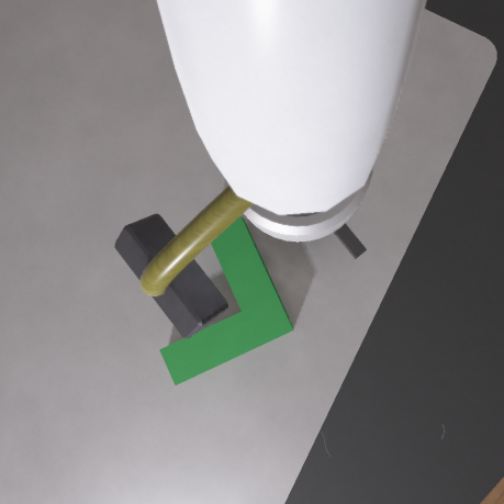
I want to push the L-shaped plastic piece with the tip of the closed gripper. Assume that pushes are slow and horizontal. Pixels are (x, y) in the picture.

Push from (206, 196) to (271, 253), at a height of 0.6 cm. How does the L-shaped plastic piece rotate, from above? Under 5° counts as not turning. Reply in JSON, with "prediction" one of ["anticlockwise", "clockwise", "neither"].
{"prediction": "clockwise"}
